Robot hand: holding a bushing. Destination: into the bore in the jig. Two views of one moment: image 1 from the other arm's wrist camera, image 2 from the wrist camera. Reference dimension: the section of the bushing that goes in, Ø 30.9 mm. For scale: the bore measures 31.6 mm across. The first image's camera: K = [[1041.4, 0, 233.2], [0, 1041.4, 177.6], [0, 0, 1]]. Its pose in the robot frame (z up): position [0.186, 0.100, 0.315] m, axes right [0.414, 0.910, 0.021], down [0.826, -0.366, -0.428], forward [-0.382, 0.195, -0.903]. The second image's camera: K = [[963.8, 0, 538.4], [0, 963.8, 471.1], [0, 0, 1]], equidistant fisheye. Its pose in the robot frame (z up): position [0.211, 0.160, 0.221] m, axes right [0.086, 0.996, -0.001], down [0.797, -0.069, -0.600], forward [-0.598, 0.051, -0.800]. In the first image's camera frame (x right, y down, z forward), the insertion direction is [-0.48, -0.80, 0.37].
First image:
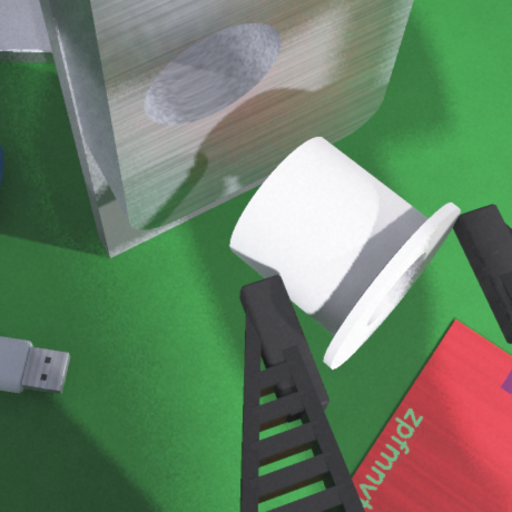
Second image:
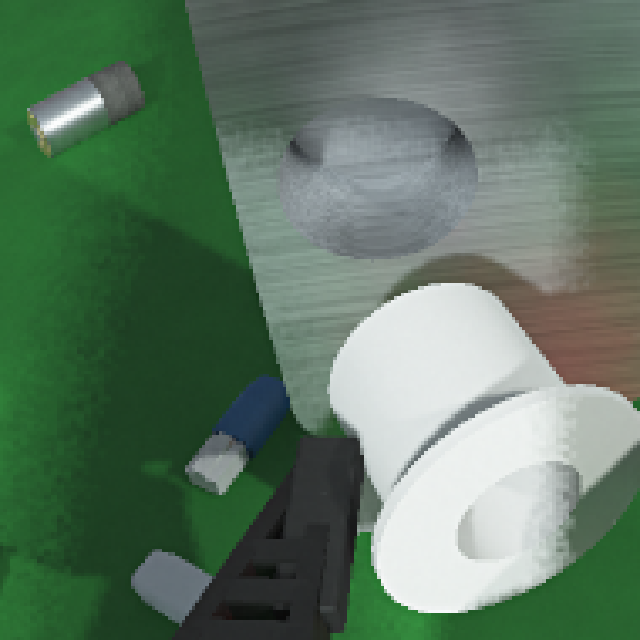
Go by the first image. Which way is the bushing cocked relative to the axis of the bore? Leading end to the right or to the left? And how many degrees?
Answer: Left, 19°

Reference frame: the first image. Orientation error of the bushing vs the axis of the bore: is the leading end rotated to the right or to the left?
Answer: Left

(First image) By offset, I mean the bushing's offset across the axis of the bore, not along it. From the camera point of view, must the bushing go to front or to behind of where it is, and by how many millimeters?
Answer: To front, 19.5 mm
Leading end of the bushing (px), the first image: (278, 195)
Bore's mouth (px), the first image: (213, 76)
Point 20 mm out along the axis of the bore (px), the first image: (262, 153)
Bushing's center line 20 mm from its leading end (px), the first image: (351, 253)
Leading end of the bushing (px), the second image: (423, 365)
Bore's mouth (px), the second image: (377, 183)
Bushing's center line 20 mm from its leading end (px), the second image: (480, 453)
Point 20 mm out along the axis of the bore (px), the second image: (383, 264)
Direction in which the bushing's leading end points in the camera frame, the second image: [-0.48, -0.69, 0.54]
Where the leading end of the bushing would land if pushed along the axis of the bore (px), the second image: (412, 271)
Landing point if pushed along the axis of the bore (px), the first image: (228, 114)
